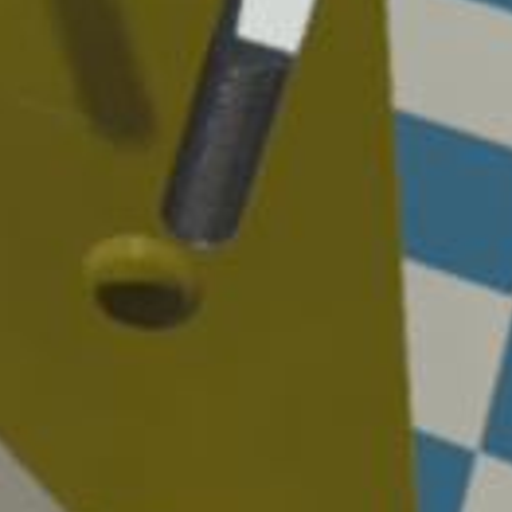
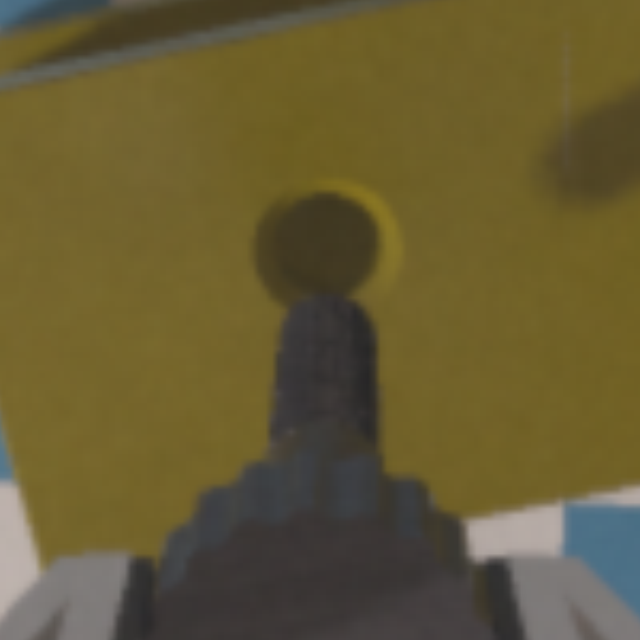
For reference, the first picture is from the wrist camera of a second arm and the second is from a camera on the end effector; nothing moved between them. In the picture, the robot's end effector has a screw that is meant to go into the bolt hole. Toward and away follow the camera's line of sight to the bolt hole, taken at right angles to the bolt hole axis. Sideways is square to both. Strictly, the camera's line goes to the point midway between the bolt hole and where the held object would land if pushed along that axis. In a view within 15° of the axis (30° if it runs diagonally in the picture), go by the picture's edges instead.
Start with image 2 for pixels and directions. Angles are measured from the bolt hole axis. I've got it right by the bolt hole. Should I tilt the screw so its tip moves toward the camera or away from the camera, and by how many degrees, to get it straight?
Tip away from the camera, 2°
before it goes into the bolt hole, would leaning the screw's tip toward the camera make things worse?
yes
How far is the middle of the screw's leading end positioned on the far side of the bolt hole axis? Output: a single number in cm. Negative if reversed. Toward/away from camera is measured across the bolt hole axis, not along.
0.4
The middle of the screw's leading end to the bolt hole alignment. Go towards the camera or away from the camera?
towards
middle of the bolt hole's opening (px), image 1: x=141, y=282
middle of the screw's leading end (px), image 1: x=197, y=217
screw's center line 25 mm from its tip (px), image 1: x=250, y=50
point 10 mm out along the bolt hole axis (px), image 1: x=157, y=219
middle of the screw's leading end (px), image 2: x=327, y=338
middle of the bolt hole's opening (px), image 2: x=327, y=250
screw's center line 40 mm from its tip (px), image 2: x=320, y=569
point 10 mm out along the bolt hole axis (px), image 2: x=327, y=285
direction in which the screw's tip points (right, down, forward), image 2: [0.01, -0.29, 0.96]
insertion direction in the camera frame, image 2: [0.00, -0.26, 0.97]
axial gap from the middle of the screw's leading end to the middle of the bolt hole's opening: 1.2 cm
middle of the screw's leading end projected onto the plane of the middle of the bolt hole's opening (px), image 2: x=327, y=293
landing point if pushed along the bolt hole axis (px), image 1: x=177, y=294
